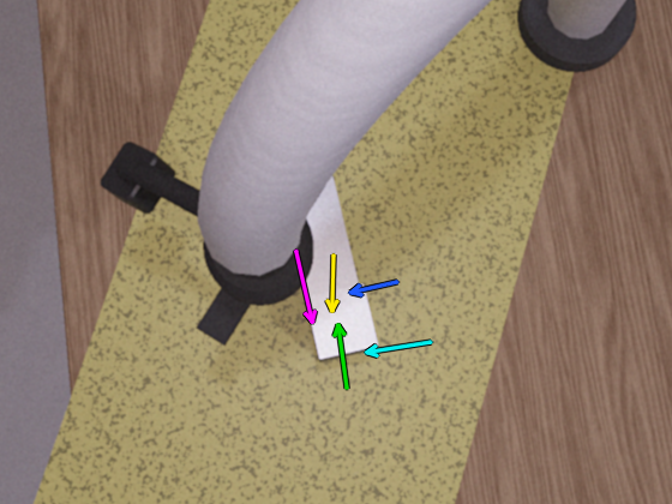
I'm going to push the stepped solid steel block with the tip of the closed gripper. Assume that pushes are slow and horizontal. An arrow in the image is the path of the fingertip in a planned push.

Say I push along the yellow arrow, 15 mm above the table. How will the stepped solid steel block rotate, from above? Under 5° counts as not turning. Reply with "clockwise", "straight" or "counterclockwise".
straight
